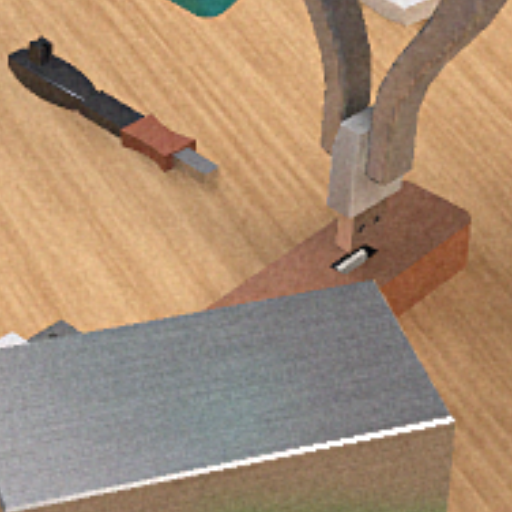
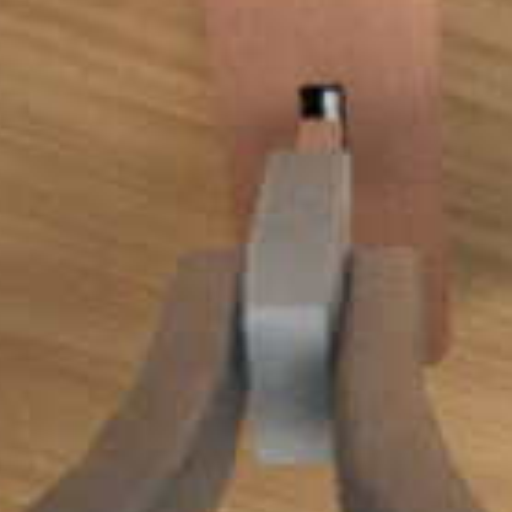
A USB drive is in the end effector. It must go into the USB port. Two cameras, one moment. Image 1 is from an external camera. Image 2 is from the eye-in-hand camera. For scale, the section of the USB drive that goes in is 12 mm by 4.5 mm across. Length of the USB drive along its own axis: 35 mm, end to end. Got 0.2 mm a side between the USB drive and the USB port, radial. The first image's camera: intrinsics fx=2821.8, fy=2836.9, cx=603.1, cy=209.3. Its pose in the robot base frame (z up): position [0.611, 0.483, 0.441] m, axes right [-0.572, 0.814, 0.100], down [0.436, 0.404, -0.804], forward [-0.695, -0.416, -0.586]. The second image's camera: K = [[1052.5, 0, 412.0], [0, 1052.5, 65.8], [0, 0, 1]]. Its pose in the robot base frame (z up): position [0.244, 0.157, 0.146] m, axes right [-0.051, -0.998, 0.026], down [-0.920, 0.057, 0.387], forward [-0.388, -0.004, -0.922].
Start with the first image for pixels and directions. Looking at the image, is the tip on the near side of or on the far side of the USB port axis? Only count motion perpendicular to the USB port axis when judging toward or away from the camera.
far side
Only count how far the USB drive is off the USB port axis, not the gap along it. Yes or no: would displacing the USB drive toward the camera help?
Yes
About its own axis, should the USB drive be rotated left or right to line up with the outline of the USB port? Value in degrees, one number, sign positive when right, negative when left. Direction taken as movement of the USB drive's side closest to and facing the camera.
3
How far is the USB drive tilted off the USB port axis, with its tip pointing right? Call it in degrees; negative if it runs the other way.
-2
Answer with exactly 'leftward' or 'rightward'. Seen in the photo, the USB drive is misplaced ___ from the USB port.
rightward
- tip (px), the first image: [359, 239]
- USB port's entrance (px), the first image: [354, 258]
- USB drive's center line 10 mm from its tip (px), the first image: [363, 204]
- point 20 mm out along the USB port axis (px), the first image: [358, 188]
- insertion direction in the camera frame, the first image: [-0.10, 0.80, 0.59]
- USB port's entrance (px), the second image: [324, 135]
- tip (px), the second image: [323, 169]
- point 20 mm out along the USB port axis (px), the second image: [314, 230]
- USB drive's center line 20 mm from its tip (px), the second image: [306, 278]
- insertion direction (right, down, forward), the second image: [-0.03, -0.39, 0.92]
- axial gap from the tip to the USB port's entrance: 4.7 mm
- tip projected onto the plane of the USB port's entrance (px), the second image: [326, 148]
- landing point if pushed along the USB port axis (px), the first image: [358, 255]
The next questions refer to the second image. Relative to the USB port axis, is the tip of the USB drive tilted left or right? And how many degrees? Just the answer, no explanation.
1 degree right
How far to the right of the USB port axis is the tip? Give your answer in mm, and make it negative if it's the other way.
0.3
